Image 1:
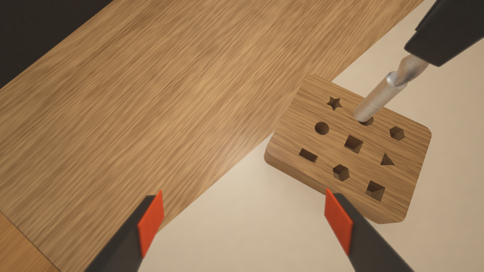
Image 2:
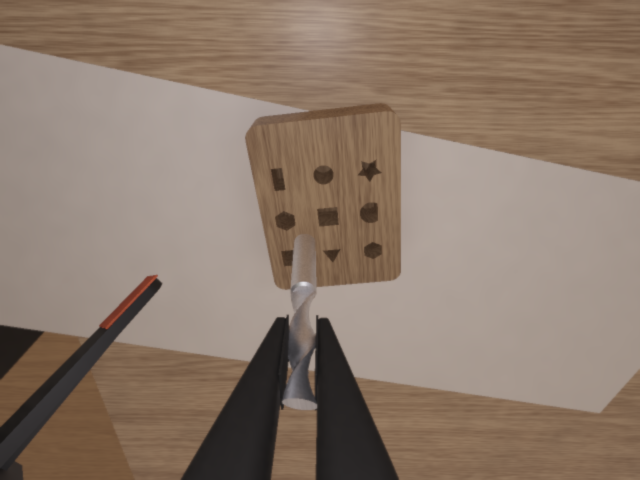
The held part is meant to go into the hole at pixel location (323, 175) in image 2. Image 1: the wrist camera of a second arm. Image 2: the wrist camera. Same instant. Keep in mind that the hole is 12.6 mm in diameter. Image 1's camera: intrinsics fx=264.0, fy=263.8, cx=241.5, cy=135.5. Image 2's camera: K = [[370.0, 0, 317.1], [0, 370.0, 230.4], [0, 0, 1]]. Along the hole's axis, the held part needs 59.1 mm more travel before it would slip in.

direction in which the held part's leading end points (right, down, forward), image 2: [-0.01, -0.49, 0.87]
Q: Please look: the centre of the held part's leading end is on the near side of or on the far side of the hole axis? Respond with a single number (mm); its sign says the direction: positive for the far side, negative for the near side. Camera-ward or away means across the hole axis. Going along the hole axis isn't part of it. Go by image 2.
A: 13.8
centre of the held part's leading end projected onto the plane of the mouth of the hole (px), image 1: (330, 145)
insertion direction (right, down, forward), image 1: [-0.02, 0.36, 0.93]
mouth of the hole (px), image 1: (321, 128)
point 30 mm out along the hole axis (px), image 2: (324, 194)
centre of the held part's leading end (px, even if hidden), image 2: (304, 241)
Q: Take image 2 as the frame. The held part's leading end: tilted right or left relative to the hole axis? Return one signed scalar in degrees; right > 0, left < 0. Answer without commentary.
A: -1
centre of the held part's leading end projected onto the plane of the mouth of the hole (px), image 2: (308, 195)
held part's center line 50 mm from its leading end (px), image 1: (410, 66)
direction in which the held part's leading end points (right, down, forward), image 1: [-0.04, 0.37, 0.93]
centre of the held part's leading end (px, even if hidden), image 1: (360, 115)
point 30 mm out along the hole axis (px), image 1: (333, 112)
